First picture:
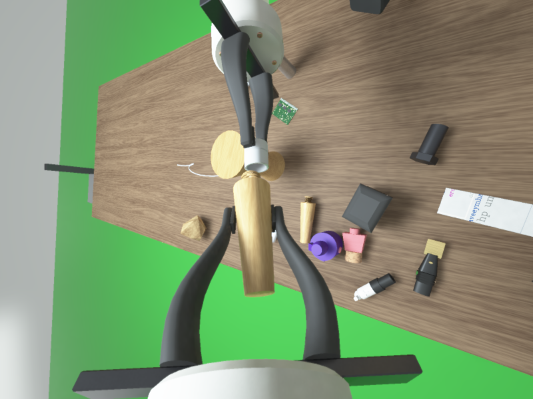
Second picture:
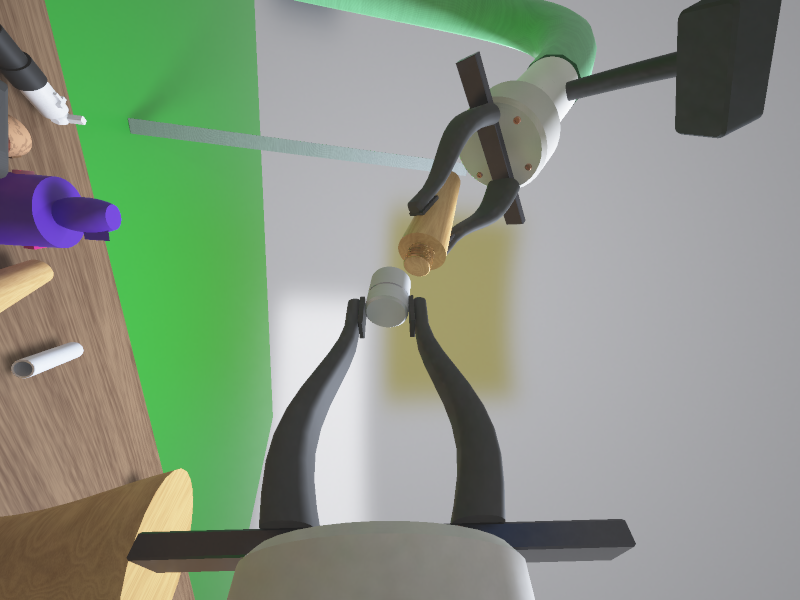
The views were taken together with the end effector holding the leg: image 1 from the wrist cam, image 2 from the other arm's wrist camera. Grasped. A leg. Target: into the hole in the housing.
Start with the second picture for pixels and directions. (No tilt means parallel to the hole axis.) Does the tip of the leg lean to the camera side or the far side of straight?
It leans to the far side, by 11°.
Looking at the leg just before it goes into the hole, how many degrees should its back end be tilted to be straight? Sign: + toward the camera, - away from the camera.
-11°
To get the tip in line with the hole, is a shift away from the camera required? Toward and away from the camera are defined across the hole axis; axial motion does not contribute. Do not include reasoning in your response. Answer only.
Yes
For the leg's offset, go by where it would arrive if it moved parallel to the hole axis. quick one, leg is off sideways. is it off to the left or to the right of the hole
to the right
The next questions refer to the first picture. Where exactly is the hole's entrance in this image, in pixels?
(256, 167)
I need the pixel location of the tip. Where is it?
(251, 176)
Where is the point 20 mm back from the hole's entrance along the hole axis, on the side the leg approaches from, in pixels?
(257, 189)
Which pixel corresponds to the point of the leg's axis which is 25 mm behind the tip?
(252, 202)
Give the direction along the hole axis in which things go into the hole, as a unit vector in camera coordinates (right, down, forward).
[-0.04, -0.95, 0.30]
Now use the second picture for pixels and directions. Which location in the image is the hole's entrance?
(390, 282)
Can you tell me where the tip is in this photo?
(416, 267)
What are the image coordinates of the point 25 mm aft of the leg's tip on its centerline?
(427, 238)
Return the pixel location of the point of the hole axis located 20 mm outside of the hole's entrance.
(394, 260)
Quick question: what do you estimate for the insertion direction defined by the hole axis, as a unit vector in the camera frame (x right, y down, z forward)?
[-0.08, 0.65, -0.75]
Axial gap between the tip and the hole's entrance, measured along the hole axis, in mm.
13 mm
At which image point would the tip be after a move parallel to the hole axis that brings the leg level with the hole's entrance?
(415, 281)
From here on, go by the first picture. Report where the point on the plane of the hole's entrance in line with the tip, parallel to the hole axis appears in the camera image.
(250, 161)
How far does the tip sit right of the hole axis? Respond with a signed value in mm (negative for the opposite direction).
-5
